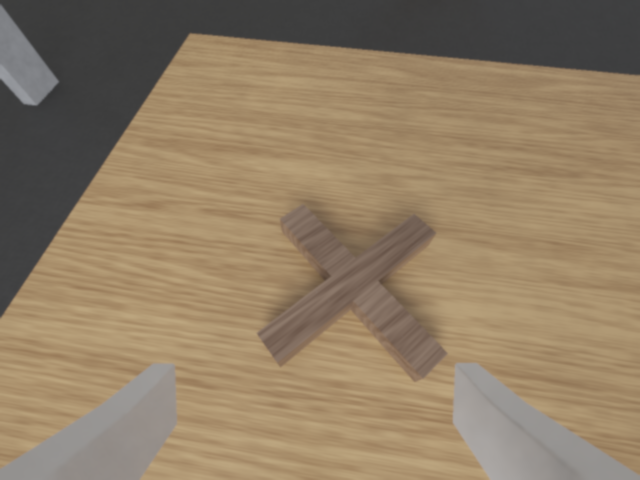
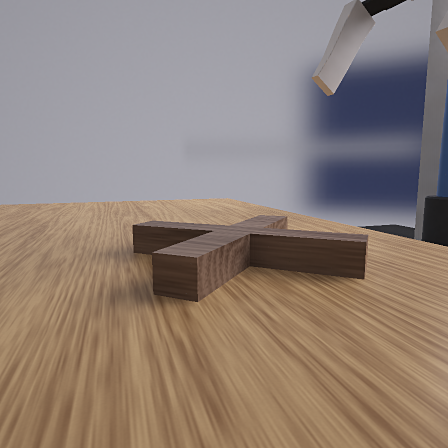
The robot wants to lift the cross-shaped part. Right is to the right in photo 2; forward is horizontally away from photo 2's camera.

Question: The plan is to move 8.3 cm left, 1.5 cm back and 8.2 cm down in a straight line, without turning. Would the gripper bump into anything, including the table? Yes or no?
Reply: No
